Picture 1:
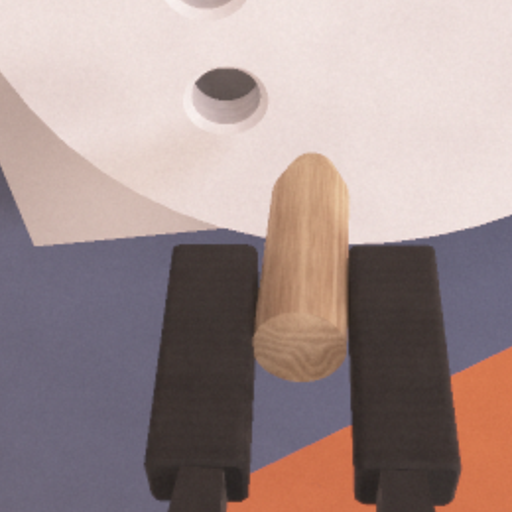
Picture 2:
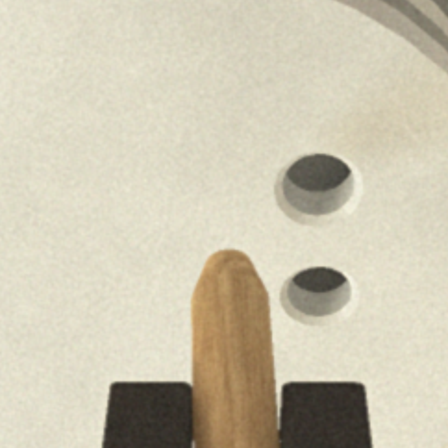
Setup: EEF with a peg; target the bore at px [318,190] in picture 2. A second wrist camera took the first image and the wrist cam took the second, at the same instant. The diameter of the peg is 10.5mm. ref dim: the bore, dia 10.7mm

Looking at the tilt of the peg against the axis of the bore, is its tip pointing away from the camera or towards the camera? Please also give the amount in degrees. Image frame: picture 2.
Towards, 9.0 deg
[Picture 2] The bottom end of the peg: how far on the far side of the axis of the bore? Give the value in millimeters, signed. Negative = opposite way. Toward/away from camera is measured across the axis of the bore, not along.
0.6
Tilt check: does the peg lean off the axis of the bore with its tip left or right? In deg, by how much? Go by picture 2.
Left, 5.9 deg
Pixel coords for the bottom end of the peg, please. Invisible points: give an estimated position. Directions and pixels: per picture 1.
(312, 172)
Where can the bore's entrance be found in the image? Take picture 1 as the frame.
(225, 101)
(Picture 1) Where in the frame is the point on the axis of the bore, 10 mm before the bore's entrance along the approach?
(225, 143)
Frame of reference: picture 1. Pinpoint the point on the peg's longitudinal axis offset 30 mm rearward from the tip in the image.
(301, 312)
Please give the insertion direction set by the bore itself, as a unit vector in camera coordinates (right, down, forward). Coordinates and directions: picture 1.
[-0.02, -0.75, 0.66]
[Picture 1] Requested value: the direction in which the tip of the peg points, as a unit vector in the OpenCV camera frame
[0.09, -0.64, 0.77]
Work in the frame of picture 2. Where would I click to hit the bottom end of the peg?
(228, 265)
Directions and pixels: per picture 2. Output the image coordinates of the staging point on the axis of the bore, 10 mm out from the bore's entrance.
(318, 231)
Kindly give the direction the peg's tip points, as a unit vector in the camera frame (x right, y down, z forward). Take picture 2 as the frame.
[-0.01, -0.85, 0.53]
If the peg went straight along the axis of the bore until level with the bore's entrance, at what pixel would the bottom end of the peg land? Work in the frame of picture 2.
(236, 190)
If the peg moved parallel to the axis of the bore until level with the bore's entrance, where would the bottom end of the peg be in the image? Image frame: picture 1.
(305, 95)
